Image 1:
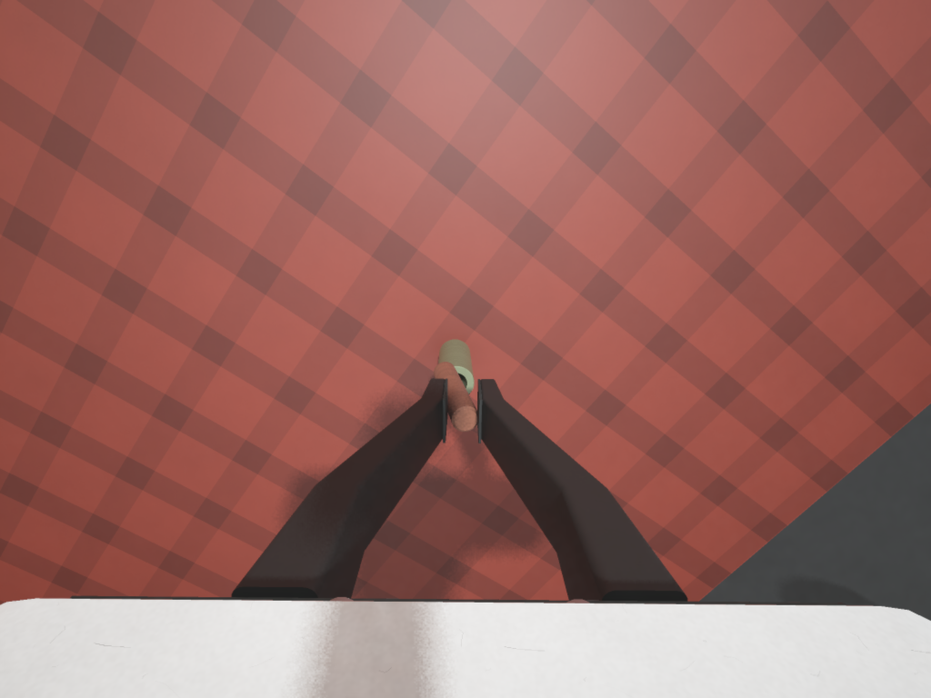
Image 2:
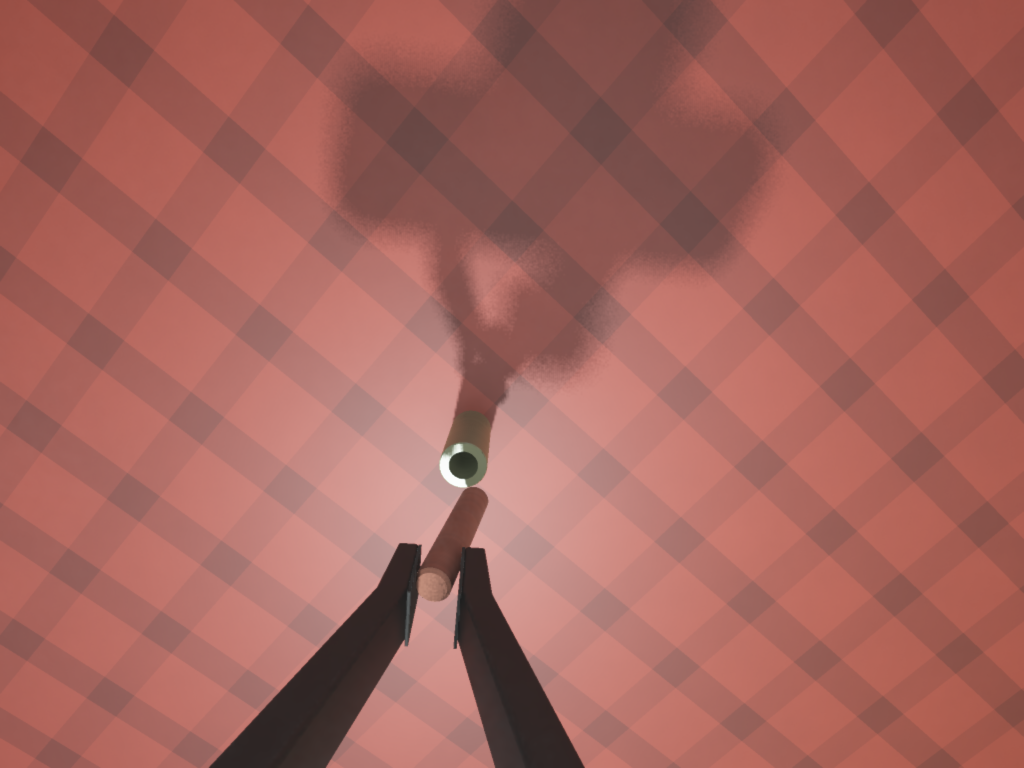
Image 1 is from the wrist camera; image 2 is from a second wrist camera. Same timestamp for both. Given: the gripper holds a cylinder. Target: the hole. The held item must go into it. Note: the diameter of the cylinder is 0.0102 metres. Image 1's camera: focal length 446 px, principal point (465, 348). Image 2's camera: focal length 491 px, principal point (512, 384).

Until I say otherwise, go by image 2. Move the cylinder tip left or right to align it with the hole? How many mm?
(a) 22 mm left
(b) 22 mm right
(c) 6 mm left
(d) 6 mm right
c
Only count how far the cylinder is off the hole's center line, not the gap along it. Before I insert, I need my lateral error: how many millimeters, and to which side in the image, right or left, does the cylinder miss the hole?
6 mm, right
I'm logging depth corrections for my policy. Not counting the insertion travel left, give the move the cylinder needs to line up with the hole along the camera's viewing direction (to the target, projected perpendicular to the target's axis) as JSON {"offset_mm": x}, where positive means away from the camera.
{"offset_mm": -9}
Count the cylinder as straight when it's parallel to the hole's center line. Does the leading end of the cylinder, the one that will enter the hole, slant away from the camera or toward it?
toward
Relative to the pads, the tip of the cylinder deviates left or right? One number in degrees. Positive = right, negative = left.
+11.3
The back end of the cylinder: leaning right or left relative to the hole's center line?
Left
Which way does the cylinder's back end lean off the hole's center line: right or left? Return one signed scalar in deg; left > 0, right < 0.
+9.1
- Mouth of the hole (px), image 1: (456, 383)
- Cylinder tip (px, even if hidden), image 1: (444, 371)
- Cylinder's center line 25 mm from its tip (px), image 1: (453, 392)
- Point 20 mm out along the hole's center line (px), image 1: (456, 401)
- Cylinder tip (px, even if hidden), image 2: (474, 498)
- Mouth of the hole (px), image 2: (463, 465)
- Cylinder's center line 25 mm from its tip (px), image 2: (456, 535)
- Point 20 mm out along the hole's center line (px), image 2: (458, 489)
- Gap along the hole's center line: 7 mm
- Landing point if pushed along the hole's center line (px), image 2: (476, 489)
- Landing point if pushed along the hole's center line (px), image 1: (444, 365)
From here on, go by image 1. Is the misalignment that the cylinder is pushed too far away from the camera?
No
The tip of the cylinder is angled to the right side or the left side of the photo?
It is angled to the left side.
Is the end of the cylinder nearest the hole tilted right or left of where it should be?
left
